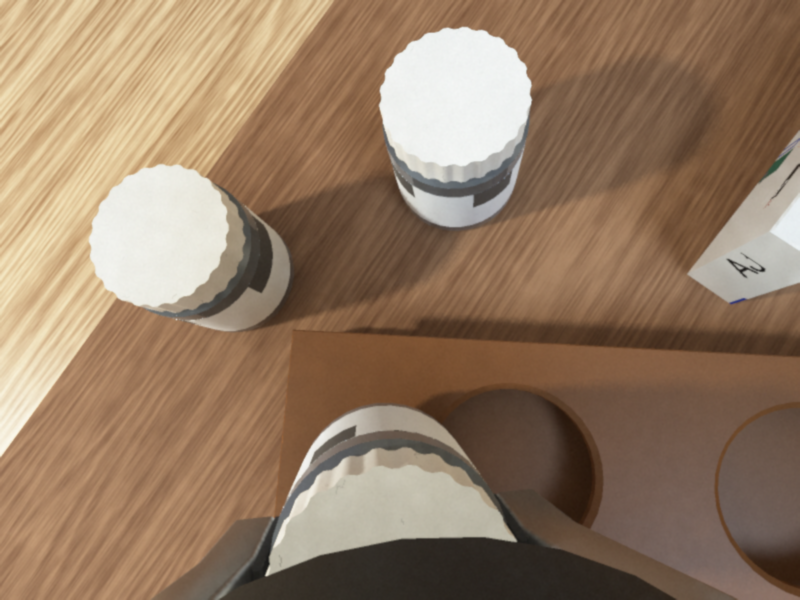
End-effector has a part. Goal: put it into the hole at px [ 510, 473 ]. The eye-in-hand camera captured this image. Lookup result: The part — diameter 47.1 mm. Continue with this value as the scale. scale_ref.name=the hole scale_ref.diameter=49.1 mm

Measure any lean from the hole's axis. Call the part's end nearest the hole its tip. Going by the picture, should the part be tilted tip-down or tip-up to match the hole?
tip-down

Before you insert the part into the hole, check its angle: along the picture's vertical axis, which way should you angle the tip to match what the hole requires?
Down

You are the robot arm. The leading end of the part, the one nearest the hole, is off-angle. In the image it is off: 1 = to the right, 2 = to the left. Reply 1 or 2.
2

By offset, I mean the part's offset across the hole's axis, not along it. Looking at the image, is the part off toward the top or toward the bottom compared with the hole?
It's off toward the bottom of the image.

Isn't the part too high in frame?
No

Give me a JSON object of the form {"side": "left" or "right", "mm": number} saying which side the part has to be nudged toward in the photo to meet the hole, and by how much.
{"side": "right", "mm": 36}

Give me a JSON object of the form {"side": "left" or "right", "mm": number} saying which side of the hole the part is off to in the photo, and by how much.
{"side": "left", "mm": 36}

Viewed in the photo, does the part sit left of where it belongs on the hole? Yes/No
Yes
